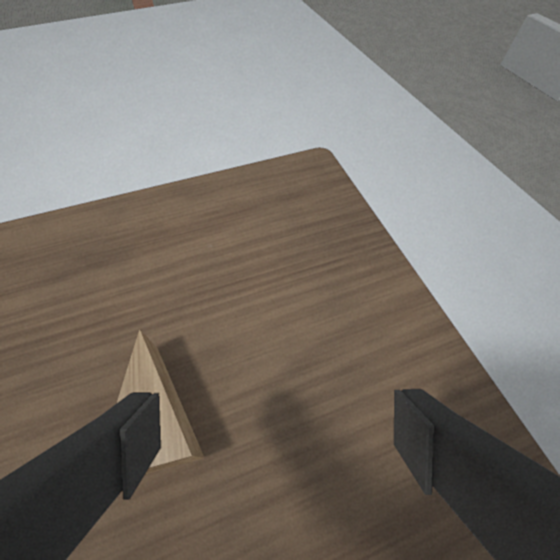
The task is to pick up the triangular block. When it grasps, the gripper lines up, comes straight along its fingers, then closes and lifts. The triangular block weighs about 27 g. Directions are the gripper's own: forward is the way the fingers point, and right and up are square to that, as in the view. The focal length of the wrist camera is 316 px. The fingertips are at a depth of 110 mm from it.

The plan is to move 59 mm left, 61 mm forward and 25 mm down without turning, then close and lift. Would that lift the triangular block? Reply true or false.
true

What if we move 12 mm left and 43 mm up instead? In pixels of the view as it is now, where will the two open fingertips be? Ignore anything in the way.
[122, 296] and [361, 294]

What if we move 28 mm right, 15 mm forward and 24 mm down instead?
[246, 459] and [448, 456]

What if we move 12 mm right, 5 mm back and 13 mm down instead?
[191, 465] and [432, 461]
